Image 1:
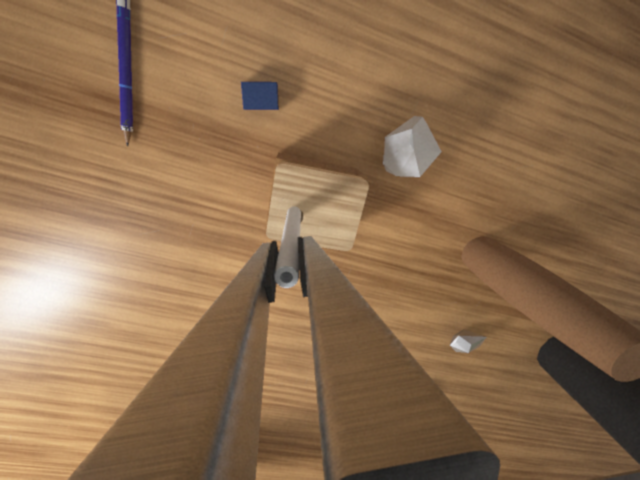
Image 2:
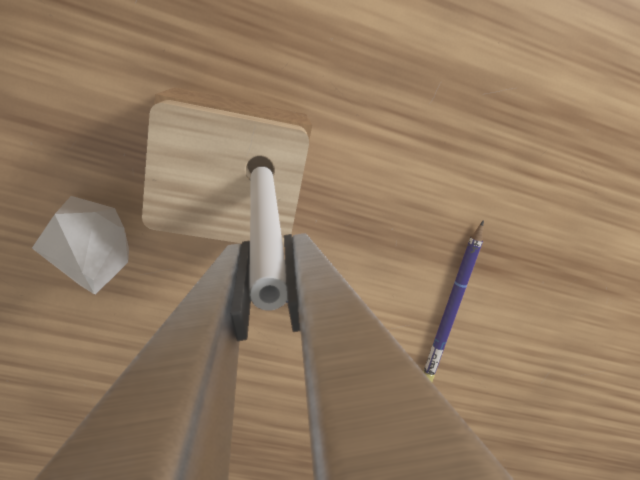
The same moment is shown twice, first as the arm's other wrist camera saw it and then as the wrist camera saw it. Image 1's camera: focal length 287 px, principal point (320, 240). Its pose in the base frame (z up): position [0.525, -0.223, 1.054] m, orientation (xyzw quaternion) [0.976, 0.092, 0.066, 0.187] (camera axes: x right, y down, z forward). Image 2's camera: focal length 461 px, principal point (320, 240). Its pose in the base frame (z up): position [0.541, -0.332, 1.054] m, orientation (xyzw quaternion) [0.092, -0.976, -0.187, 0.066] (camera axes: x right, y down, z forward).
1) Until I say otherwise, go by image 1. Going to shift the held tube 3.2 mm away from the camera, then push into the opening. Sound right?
No. Swing the held tube's tail end 2° right and 2° away from the camera, pivoting on its leading end. Then make that move, and guide it straight in.
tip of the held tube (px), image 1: (294, 213)
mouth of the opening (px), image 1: (295, 217)
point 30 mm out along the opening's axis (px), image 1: (295, 231)
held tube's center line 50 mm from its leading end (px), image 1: (291, 236)
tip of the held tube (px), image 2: (261, 177)
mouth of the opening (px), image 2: (259, 170)
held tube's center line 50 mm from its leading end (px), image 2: (264, 220)
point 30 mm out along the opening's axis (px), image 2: (257, 189)
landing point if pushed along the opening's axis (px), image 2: (261, 177)
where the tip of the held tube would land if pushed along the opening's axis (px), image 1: (294, 212)
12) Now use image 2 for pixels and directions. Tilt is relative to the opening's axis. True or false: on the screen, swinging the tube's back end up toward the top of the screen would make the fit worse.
False
